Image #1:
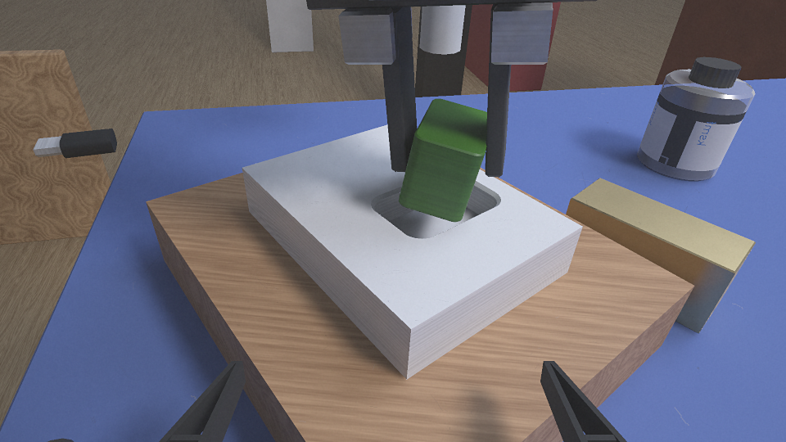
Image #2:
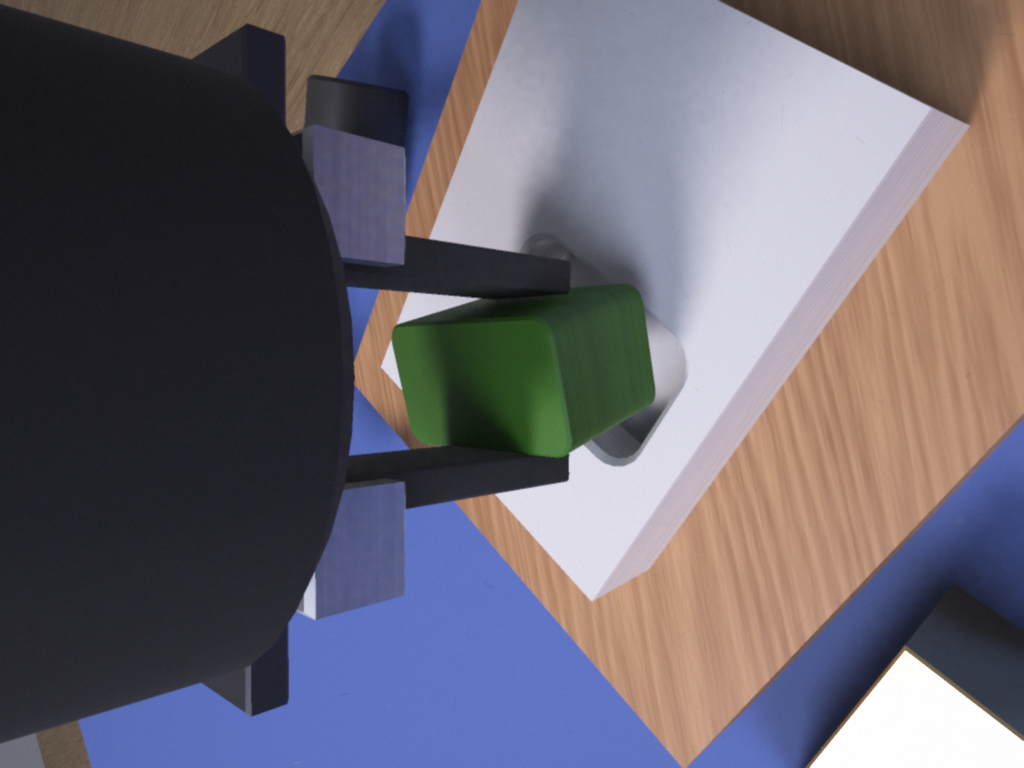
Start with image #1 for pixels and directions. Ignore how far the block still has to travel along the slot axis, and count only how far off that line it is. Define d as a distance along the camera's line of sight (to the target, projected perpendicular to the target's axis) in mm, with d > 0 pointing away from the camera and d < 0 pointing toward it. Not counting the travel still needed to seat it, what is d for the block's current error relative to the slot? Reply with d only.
1.1
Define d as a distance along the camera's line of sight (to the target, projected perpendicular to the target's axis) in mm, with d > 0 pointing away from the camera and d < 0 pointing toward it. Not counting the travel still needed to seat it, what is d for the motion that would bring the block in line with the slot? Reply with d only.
-1.1
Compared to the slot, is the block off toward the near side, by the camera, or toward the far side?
Toward the far side, 1.1 mm.
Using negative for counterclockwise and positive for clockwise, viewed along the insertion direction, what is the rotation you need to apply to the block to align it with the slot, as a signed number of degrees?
+37°
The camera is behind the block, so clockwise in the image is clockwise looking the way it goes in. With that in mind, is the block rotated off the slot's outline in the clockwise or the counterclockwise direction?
It's rotated off in the counterclockwise direction.
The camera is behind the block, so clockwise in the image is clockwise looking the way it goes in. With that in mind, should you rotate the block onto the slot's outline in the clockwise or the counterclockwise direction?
Rotate it in the clockwise direction.
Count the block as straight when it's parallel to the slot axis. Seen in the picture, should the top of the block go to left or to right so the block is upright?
left
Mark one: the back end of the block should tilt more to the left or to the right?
left
